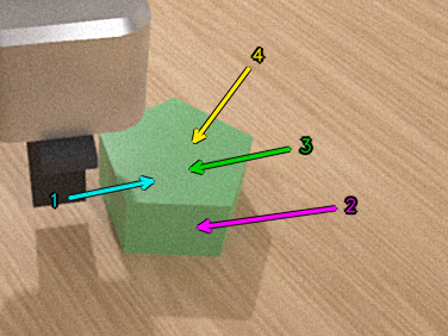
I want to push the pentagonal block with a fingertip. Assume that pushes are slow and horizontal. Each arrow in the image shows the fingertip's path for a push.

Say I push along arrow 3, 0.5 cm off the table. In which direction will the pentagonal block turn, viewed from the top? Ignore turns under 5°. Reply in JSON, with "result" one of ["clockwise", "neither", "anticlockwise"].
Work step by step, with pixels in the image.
The push goes from (288, 149) to (191, 169).
In the image, it goes mostly left.
The center of mass is at (173, 179). Projected to the push's height, it's at (171, 196).
The push's line passes above the center of mass.
Pushing left, above the center of mass, turns it counterclockwise.
Answer: {"result": "anticlockwise"}
